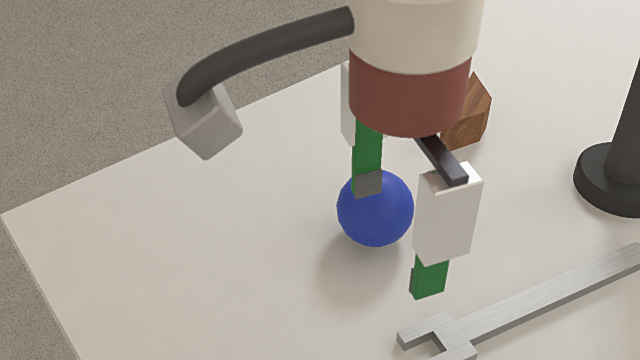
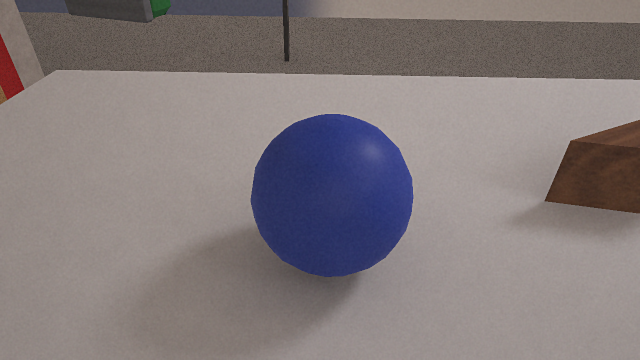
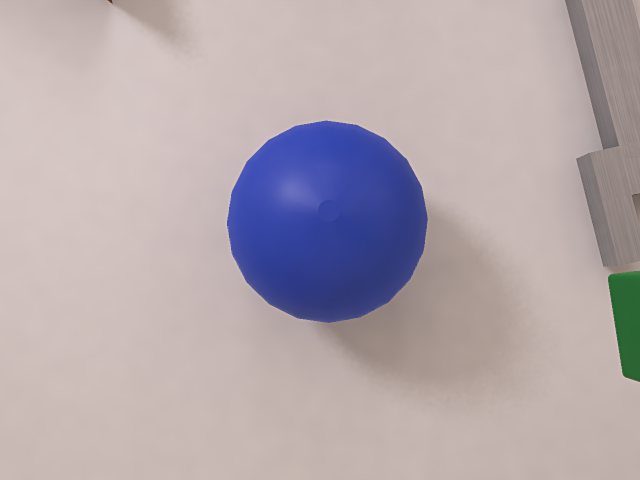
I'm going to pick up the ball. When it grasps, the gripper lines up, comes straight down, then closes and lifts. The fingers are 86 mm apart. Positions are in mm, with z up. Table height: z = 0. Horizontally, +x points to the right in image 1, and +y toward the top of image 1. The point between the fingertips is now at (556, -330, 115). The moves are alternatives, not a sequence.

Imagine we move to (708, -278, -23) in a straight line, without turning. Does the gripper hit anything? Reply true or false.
true

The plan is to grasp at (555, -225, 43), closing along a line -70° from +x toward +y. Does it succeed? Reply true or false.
true

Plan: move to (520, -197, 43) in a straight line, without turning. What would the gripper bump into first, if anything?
The ball

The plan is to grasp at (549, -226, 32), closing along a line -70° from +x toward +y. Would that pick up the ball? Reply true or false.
true
